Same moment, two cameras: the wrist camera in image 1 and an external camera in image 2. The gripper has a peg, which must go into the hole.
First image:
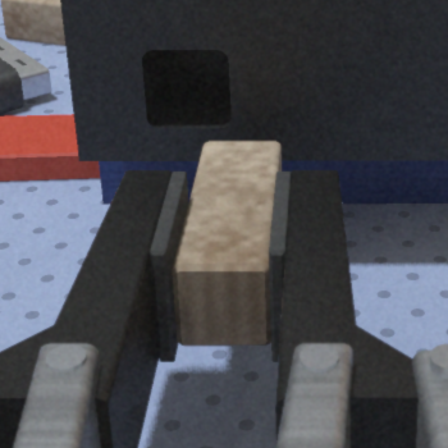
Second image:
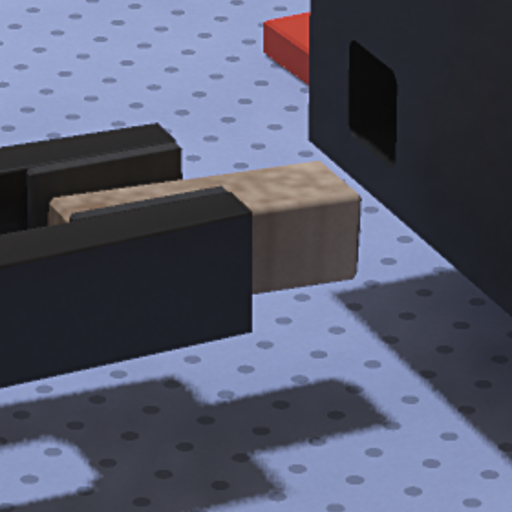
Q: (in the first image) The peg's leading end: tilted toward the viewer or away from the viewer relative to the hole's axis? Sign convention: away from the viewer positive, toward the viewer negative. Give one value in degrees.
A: +3

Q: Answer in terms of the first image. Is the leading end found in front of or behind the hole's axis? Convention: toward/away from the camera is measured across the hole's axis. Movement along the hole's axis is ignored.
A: behind

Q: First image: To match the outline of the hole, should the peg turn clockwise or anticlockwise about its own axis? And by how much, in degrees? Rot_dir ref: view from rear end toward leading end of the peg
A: 0 degrees

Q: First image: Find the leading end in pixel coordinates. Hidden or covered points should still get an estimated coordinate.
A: (243, 174)

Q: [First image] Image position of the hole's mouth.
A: (187, 89)

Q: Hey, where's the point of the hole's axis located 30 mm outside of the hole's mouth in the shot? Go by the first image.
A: (164, 164)

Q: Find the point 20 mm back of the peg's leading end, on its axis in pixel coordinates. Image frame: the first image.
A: (235, 226)

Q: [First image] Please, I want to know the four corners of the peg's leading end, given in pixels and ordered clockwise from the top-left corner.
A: (207, 143), (276, 143), (278, 204), (211, 205)

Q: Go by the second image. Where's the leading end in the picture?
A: (340, 219)

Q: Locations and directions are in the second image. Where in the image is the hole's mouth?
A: (372, 103)

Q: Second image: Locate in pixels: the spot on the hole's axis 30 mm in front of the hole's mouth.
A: (190, 136)

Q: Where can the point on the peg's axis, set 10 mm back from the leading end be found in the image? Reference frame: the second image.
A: (279, 227)

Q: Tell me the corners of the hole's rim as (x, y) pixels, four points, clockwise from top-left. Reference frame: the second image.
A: (349, 35), (397, 74), (395, 173), (347, 132)

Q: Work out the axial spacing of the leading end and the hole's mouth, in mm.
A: 11

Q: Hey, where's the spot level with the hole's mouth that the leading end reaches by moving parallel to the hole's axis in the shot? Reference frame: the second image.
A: (403, 207)

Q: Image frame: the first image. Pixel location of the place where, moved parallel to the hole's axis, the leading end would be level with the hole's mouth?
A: (247, 148)
